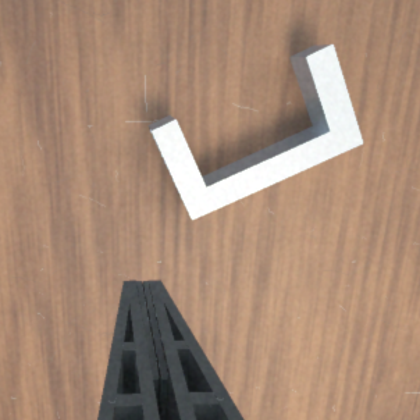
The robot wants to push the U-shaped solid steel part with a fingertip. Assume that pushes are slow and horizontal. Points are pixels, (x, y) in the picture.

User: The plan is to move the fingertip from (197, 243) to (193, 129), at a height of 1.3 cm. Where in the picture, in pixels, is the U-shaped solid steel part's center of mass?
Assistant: (256, 147)

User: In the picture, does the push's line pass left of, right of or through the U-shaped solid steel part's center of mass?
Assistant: Left of it

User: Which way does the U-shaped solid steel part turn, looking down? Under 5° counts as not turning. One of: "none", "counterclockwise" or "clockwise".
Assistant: clockwise
